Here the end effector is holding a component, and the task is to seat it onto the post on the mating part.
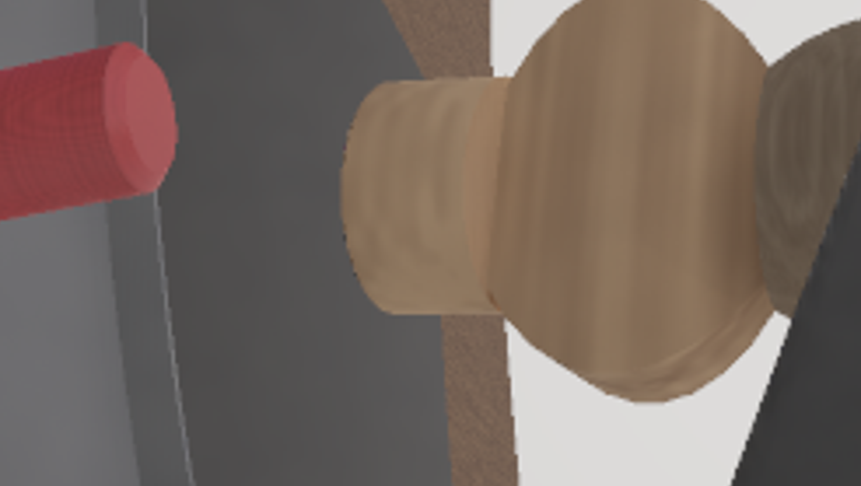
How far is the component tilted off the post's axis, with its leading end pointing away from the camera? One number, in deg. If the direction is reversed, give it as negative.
+11
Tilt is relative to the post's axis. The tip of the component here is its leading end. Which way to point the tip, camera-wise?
Toward the camera.
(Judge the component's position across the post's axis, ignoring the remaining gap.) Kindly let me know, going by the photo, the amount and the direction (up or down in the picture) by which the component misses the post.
Down, 14.1 mm
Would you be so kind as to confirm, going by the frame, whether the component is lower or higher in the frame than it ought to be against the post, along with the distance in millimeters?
Lower, 14.1 mm
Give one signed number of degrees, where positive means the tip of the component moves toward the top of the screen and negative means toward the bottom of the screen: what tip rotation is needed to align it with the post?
-7
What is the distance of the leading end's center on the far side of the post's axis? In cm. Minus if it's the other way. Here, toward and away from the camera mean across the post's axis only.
-0.54
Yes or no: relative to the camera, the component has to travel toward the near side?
No
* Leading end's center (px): [393, 197]
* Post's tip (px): [151, 114]
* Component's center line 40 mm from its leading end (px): [741, 189]
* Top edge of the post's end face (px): [143, 56]
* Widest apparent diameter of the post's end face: 119 px
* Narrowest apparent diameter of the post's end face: 48 px
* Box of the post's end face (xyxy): [125, 56, 176, 173]
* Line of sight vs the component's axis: 64°
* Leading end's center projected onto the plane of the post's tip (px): [153, 238]
